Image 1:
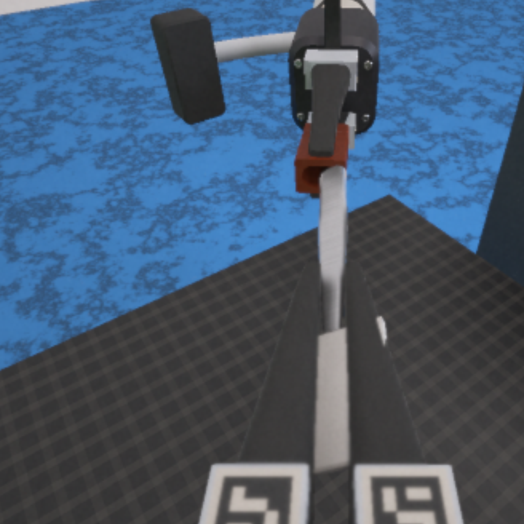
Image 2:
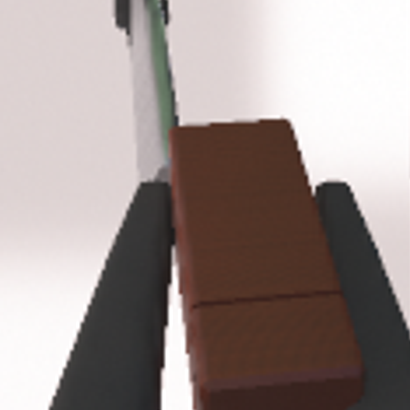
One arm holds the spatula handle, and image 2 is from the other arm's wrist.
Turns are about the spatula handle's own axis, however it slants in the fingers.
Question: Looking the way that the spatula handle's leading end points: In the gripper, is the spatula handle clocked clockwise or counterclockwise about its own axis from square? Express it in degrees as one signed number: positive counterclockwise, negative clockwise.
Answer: 24
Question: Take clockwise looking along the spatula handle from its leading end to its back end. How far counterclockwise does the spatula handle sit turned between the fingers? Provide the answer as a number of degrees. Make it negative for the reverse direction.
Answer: -24
